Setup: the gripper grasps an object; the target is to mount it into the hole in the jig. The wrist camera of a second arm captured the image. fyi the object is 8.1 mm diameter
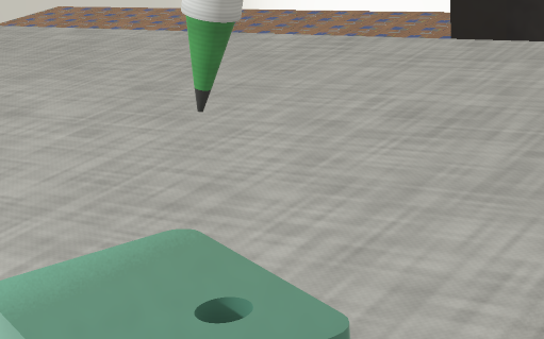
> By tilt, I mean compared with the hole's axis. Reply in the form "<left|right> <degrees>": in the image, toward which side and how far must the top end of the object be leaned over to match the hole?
left 13
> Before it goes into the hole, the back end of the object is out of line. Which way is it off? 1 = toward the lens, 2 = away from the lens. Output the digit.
1
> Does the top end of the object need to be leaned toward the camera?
No
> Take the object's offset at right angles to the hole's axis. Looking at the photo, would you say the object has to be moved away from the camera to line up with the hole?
No
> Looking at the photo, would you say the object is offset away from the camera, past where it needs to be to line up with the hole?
Yes
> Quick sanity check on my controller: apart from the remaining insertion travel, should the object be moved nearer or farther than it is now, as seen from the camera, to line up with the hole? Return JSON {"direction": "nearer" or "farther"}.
{"direction": "nearer"}
